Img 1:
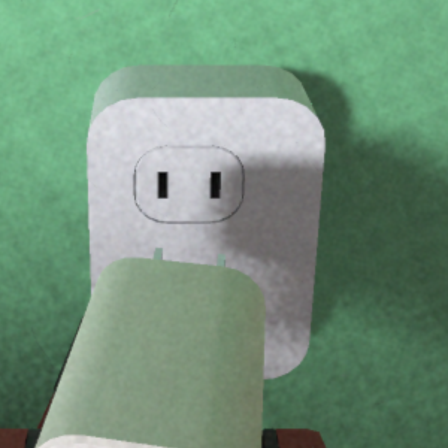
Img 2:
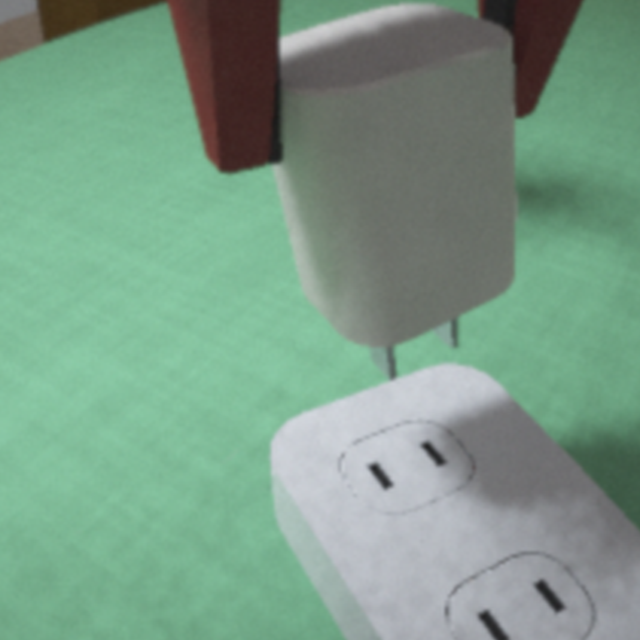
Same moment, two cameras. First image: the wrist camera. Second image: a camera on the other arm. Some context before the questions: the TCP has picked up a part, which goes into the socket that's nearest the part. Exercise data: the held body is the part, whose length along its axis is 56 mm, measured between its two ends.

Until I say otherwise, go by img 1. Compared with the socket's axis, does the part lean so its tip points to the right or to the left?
right

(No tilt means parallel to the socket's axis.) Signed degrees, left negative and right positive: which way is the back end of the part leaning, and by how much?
-9°

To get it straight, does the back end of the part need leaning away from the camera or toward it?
Away from the camera

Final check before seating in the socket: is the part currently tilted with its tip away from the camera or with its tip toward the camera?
It is tilted with its tip 2° away from the camera.

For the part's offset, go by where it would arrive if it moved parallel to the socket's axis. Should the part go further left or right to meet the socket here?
right
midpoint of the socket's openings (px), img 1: [189, 185]
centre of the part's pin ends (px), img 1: [190, 263]
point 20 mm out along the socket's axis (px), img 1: [193, 235]
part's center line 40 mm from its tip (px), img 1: [159, 424]
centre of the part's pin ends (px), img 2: [415, 354]
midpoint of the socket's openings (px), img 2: [407, 464]
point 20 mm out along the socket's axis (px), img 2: [416, 392]
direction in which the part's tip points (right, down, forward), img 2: [0.19, 0.65, 0.74]
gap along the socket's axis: 29.4 mm
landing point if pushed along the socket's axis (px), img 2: [403, 466]
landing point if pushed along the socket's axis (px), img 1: [184, 185]

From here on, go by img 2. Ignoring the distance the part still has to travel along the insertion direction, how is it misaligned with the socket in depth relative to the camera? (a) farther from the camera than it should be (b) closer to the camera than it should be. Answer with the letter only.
b

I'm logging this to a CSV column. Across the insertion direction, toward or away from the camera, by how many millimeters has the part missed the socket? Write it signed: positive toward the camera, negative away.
0.7
